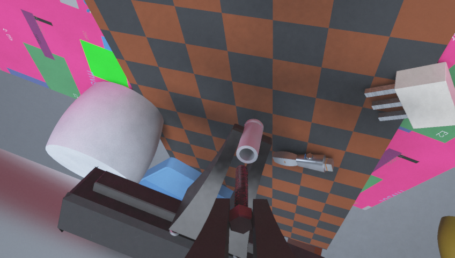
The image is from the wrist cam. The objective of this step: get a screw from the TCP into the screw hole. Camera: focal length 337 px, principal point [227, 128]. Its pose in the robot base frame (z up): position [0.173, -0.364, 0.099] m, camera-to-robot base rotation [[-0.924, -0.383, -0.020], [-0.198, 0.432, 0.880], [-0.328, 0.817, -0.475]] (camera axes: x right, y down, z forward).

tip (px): [241, 169]
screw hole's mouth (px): [246, 154]
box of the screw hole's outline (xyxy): [239, 148, 254, 160]
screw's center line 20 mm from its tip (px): [241, 202]
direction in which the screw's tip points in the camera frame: [0.04, -0.47, 0.88]
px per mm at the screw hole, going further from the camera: 1.9
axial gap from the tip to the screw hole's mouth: 8.5 mm
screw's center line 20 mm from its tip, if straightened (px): [232, 204]
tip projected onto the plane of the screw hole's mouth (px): [244, 157]

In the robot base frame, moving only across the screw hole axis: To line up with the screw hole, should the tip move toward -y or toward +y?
-y

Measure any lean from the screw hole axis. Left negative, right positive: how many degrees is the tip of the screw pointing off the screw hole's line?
-8°

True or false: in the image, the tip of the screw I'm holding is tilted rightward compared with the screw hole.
False

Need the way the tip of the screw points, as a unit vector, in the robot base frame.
[0.12, 0.56, -0.82]

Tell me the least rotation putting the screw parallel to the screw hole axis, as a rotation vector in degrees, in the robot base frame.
[-7, 6, 3]

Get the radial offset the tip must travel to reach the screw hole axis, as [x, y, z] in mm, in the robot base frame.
[-0.2, -1.5, -0.8]

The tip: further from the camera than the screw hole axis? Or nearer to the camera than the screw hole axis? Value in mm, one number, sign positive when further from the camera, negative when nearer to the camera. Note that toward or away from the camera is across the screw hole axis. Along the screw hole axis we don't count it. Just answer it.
1.7

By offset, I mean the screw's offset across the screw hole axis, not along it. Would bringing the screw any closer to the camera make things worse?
No

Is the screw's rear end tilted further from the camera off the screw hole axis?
no
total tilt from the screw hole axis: 10°
